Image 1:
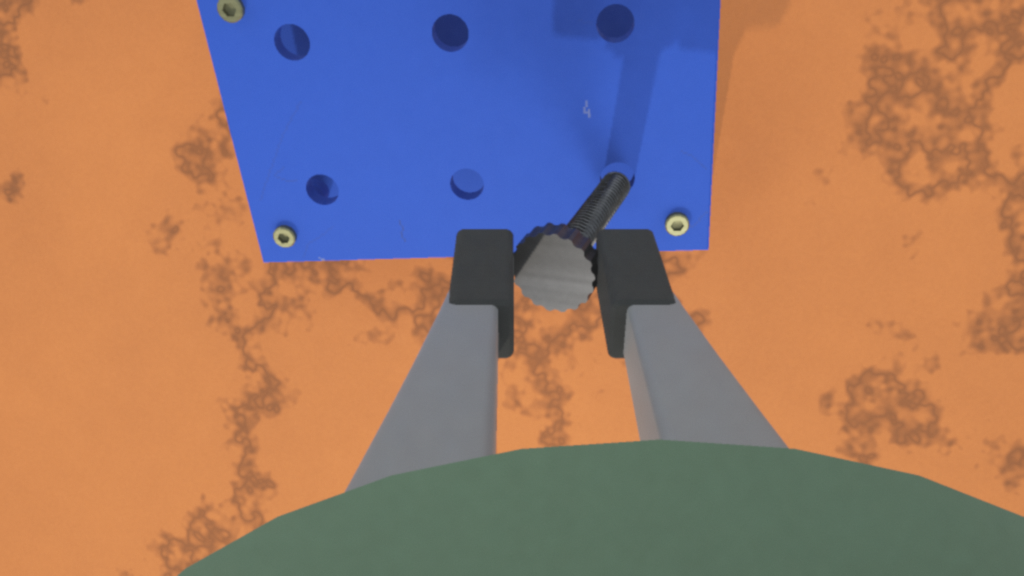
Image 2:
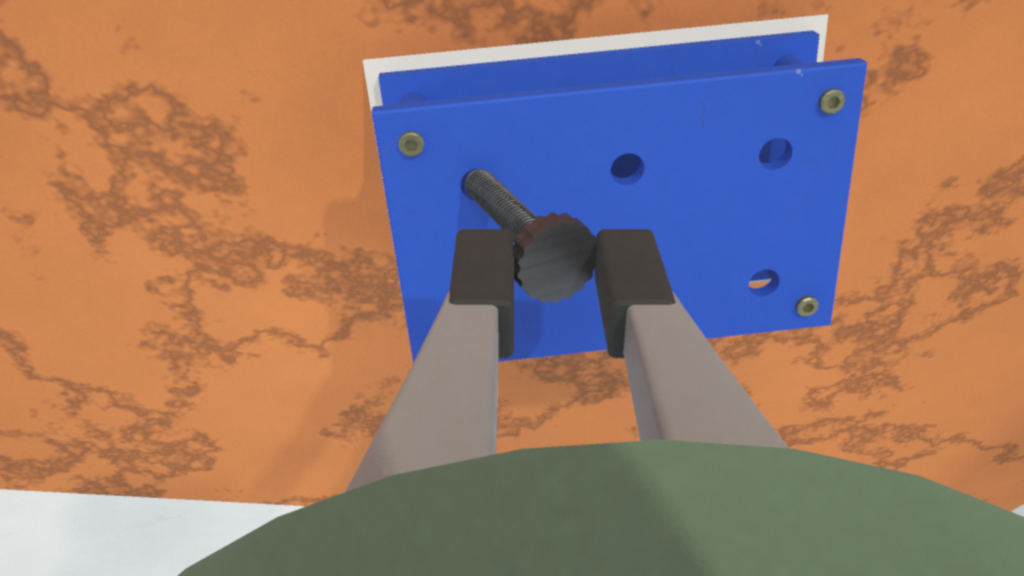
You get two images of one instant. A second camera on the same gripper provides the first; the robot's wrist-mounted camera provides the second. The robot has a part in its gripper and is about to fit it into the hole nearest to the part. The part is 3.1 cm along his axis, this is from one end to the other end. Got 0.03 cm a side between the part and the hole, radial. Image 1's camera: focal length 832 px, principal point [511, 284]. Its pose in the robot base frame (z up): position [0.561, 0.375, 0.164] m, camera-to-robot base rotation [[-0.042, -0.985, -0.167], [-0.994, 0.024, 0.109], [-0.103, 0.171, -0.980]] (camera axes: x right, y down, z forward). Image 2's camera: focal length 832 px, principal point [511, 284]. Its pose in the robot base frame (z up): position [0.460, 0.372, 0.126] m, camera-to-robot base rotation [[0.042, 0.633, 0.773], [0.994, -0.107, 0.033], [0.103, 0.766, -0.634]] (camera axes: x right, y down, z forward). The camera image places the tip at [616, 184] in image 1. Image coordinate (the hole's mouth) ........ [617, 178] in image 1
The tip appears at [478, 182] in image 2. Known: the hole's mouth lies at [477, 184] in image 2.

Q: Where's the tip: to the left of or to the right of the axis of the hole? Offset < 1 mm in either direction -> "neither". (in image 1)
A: neither
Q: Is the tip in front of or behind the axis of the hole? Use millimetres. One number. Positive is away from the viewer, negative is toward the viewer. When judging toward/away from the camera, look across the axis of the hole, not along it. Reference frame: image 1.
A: 1
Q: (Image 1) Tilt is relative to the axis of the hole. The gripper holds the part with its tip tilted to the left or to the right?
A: The tip is tilted to the right.
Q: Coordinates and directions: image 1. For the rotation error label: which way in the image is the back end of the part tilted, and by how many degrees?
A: Left, 18°
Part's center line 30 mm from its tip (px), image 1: [553, 271]
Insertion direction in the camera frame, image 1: [0.08, -0.50, 0.86]
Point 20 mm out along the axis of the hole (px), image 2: [484, 239]
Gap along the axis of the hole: 1 mm
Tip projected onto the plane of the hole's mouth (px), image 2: [478, 180]
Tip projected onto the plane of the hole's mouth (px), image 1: [616, 182]
